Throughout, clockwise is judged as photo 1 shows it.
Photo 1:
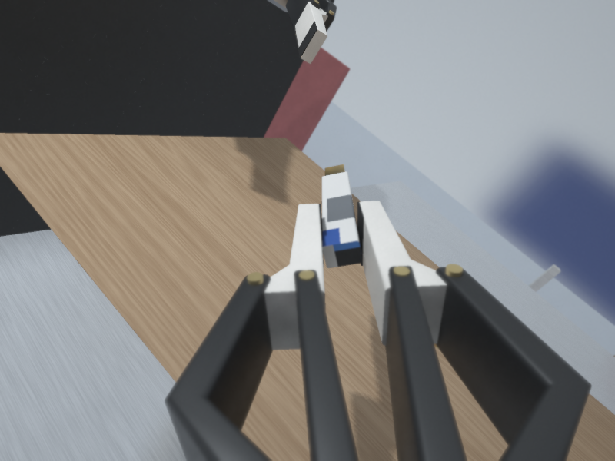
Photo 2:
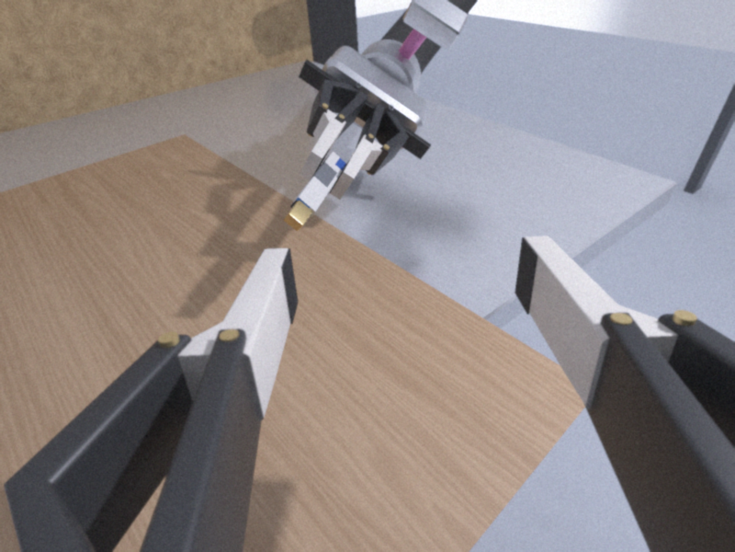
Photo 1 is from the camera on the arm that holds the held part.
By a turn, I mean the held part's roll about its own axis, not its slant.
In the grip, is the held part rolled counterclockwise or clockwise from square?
Counterclockwise
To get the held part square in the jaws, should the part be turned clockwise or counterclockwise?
Clockwise
